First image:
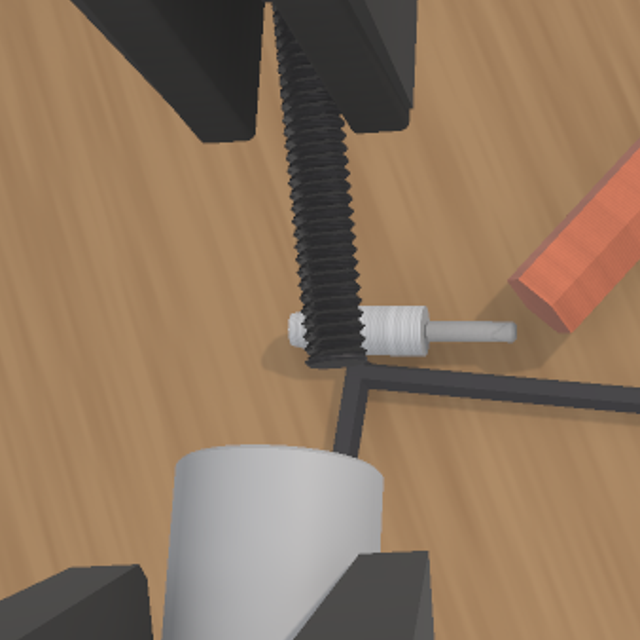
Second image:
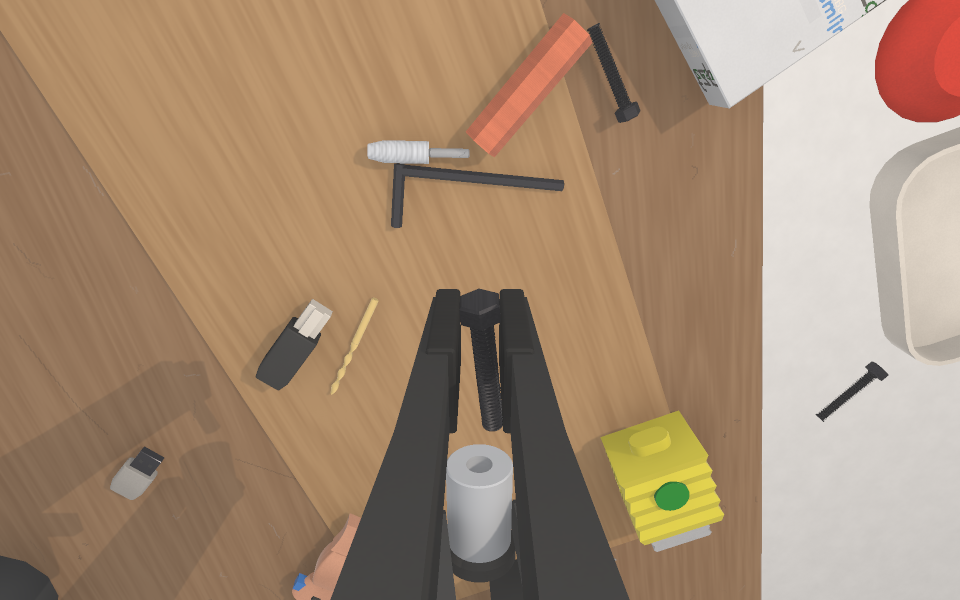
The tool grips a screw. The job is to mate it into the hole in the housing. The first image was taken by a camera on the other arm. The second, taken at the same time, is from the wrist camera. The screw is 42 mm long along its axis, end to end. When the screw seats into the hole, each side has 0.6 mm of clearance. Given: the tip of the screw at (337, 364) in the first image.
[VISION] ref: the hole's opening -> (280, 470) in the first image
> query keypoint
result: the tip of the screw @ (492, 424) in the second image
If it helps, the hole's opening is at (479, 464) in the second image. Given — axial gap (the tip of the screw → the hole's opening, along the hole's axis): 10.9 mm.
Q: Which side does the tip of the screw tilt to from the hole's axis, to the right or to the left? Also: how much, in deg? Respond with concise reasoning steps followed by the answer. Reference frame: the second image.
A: Tip at (492, 424)
30 mm back along its center line: (483, 338)
If it were straight, that would be at (493, 325)
The difference has a component of 10.6 px to the left
At about 4.03 px/mm, that's 10.6 / 4.03 = 2.6 mm
Its tail end leans asin(2.6 / 30) = 5° that way, so its tip points to the right
Answer: 5 degrees right

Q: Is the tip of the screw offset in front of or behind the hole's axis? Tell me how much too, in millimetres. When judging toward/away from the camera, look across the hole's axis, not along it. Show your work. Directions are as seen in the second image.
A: The second image: tip at (492, 424), hole at (479, 464)
The first image: tip at (337, 364), hole at (280, 470)
Let g be the gap along the axis, d the offset away from the second image's camera, and s the offset to the right in the second image
s ≈ 3.7 mm
In the second image it looks 10.5 mm out along the axis: 0.78 g + 0.63 d - 0.01 s = 10.5
In the first image it looks 10.2 mm out along the axis: 0.97 g - 0.22 d + 0.08 s = 10.2
Solving: g = 10.9 mm, d = 3.2 mm
Answer: 3.2 mm behind

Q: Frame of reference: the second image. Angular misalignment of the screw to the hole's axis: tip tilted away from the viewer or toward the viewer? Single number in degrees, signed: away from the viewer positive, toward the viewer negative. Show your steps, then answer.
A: If it were straight, the screw would be seen about 55° from end-on
It's seen about 43° from end-on
Its tail end leans 55 - 43 = 12° toward the viewer, so its tip points away from the viewer
Answer: +12
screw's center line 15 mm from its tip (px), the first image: (321, 206)
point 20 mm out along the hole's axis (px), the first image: (294, 262)
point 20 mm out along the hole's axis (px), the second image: (479, 402)
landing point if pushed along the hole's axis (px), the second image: (492, 456)
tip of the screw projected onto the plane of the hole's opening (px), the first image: (330, 477)
